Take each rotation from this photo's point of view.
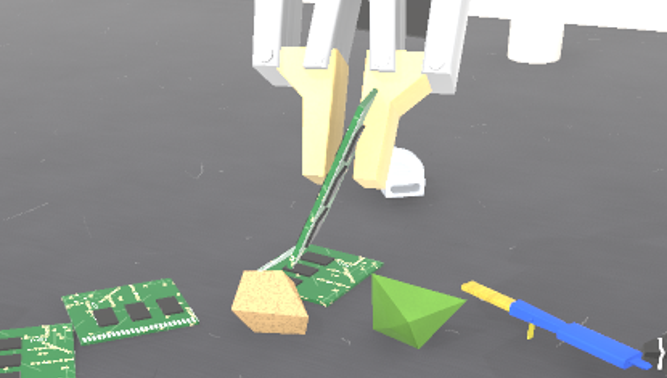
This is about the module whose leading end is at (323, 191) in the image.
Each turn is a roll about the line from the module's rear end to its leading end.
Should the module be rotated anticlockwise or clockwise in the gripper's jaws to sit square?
Anticlockwise
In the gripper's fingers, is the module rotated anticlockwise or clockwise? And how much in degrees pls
22 degrees clockwise
